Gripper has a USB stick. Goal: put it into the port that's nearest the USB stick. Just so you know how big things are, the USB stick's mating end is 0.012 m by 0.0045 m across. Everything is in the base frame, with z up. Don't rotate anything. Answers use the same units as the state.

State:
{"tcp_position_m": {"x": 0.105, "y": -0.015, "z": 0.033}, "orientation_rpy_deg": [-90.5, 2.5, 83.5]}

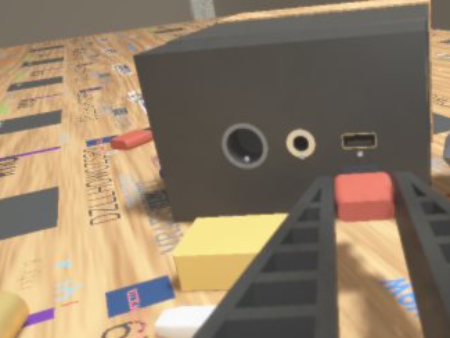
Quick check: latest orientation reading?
[-90.5, 2.5, 83.5]

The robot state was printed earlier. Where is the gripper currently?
{"x": 0.105, "y": -0.015, "z": 0.033}
